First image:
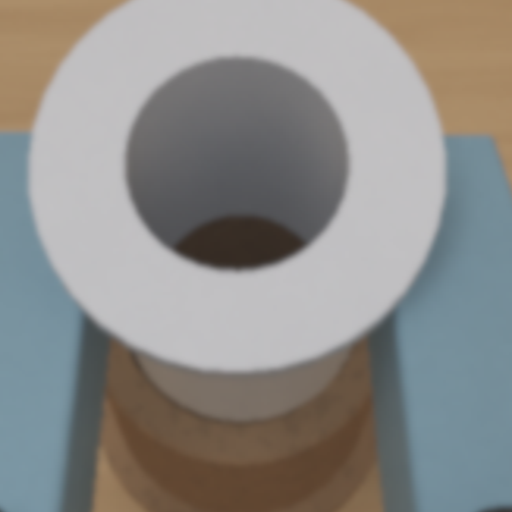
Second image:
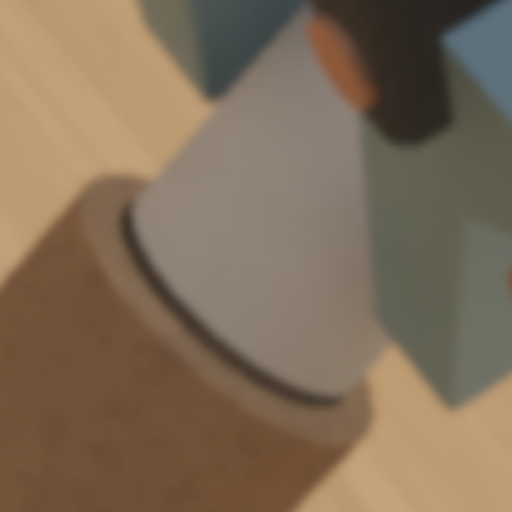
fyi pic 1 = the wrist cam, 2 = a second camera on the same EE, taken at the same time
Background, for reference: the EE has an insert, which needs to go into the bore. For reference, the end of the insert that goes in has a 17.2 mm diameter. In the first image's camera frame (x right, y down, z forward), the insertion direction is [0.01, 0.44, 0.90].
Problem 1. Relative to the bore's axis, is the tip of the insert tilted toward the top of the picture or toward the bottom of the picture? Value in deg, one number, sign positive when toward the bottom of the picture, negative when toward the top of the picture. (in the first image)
0
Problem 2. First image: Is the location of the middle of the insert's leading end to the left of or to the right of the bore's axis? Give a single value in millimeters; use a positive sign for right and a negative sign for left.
0.1
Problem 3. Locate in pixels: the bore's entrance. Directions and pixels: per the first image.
[239, 303]
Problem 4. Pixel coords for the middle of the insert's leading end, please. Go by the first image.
[241, 299]
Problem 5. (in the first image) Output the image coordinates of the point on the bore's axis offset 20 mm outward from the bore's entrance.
[238, 224]
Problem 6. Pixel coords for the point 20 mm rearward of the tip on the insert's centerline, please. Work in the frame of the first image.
[238, 219]
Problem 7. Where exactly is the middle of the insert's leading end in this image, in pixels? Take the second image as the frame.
[247, 291]
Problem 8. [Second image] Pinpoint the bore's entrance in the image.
[234, 302]
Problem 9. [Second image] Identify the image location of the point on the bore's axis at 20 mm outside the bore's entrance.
[452, 63]
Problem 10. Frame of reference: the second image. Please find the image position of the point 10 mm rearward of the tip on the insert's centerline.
[354, 172]
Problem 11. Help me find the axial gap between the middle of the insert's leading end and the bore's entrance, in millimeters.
1.1
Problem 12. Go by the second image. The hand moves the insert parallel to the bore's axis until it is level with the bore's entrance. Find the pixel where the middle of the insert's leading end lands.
[236, 304]
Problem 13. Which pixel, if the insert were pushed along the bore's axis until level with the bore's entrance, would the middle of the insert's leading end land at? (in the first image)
[241, 303]
